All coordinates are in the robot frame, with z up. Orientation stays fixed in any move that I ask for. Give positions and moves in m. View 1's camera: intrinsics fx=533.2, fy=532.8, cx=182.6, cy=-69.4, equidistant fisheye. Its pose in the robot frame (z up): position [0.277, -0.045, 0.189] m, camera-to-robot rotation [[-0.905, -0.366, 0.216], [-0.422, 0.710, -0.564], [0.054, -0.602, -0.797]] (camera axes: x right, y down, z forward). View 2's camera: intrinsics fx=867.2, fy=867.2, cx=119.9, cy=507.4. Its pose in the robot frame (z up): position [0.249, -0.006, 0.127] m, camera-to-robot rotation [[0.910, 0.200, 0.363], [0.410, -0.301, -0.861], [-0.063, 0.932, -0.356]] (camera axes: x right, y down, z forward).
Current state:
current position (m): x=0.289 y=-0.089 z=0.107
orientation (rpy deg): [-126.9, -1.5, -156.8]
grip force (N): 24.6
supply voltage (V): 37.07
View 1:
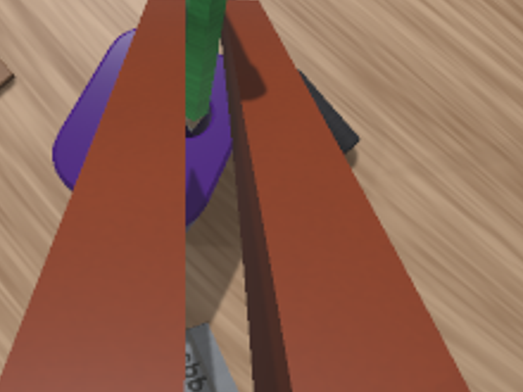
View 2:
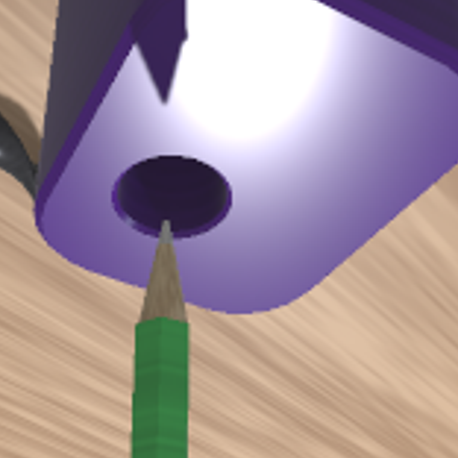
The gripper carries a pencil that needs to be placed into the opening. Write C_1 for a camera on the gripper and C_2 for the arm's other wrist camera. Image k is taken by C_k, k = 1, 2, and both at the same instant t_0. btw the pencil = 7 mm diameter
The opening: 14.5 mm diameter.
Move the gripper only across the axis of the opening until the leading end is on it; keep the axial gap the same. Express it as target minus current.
x=0.004 y=-0.007 z=0.000
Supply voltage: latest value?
37.07 V
